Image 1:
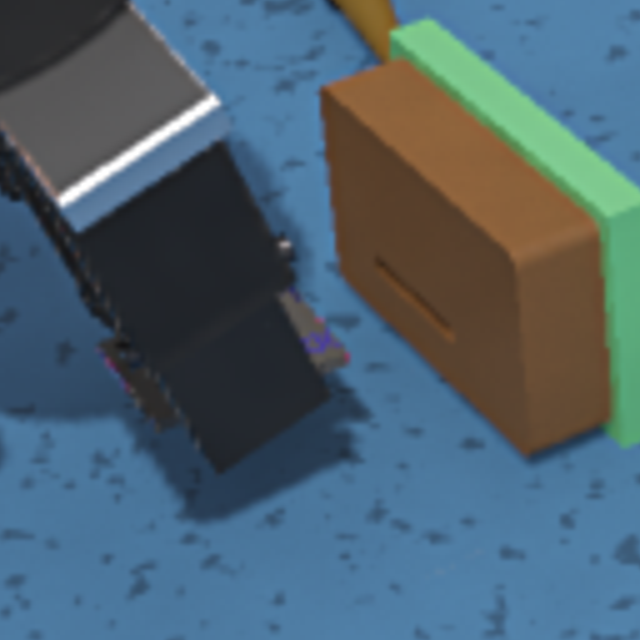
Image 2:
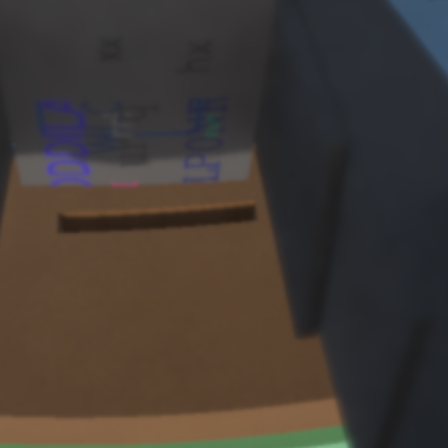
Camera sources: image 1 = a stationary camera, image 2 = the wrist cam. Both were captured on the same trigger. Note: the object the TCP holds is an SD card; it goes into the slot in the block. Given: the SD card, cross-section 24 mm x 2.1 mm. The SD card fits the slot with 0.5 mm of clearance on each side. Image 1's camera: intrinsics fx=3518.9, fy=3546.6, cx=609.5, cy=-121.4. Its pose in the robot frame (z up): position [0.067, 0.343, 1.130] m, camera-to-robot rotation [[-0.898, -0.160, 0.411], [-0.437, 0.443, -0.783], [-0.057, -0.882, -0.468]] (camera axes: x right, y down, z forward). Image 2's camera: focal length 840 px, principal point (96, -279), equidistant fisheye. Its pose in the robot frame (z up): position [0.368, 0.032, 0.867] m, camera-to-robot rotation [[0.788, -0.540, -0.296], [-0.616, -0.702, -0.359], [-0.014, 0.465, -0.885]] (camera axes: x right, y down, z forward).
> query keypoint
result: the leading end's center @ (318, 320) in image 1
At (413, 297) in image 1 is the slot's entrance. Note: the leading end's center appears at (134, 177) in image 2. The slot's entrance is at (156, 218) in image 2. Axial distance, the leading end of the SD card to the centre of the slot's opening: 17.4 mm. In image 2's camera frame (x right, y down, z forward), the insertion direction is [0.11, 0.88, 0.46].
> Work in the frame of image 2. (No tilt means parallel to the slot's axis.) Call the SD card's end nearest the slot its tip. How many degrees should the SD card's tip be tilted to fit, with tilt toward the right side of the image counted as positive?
4°

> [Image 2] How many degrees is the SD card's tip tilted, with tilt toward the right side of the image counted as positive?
-4°

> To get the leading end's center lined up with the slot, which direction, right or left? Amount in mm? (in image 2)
right, 2 mm

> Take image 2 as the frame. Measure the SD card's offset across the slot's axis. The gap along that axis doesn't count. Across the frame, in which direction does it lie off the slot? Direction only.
left

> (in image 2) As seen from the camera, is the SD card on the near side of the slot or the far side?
near

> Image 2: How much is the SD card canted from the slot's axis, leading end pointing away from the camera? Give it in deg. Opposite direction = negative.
0

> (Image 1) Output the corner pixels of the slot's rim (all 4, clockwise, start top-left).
(374, 253), (451, 326), (453, 343), (376, 269)

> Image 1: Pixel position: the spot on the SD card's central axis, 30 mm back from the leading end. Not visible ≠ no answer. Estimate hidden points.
(138, 383)

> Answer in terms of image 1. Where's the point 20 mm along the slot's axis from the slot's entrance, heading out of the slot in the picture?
(301, 342)

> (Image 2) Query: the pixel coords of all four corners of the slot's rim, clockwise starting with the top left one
(57, 212), (255, 200), (257, 220), (56, 233)

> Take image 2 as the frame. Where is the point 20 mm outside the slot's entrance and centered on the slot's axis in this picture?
(146, 134)

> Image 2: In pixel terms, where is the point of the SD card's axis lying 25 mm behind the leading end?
(131, 29)

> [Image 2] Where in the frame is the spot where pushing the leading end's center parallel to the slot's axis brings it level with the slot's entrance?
(144, 246)

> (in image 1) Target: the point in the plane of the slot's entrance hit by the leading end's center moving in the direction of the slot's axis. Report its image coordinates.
(415, 281)

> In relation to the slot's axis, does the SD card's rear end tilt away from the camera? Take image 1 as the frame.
yes
